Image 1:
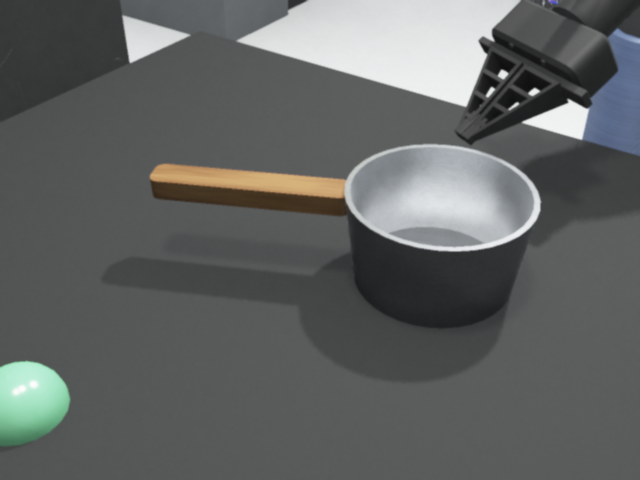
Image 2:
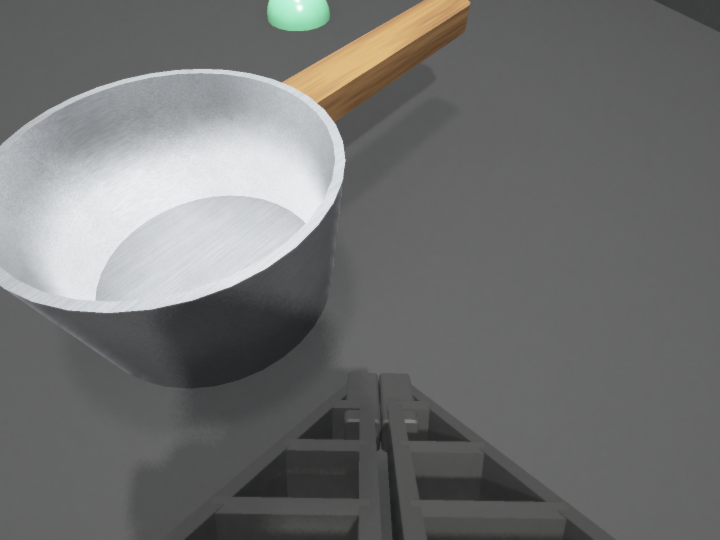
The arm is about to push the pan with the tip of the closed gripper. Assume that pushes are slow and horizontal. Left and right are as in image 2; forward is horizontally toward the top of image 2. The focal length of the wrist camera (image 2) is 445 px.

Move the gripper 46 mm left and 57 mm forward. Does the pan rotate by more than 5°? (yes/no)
no

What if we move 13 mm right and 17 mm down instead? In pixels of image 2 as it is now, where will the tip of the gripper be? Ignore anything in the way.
[419, 409]

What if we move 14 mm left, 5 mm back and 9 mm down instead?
[325, 415]

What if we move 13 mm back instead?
[379, 437]

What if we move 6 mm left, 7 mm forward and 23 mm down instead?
[355, 392]
